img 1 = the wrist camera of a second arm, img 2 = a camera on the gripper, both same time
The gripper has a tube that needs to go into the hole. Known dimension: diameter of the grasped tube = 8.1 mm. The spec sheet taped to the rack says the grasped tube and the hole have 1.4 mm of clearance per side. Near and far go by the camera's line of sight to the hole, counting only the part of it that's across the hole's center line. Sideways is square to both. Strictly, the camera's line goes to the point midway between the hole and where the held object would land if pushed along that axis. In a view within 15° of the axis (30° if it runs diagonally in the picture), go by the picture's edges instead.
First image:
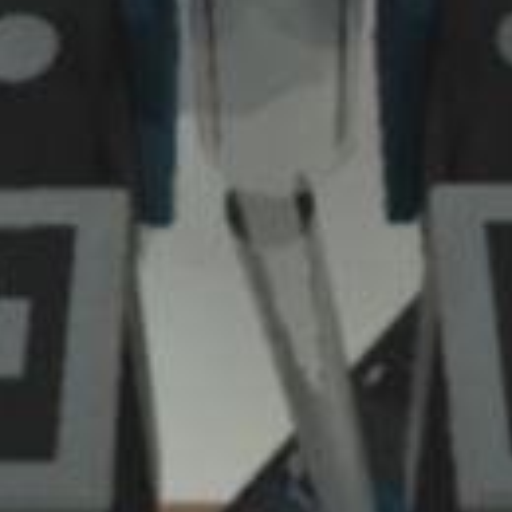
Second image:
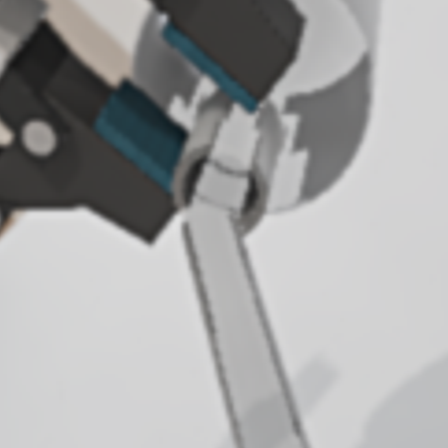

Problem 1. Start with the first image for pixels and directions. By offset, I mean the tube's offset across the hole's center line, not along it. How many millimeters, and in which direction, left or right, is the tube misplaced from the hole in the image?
0.9 mm, left

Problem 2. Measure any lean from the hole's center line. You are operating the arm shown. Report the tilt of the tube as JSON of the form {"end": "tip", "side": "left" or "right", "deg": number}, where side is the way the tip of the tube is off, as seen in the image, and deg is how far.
{"end": "tip", "side": "left", "deg": 5}

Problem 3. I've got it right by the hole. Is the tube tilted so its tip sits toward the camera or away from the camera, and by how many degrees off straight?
Tip toward the camera, 12°

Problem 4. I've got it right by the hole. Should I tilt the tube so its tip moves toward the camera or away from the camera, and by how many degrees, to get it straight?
Tip away from the camera, 12°

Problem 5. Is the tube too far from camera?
Yes

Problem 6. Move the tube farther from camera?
No
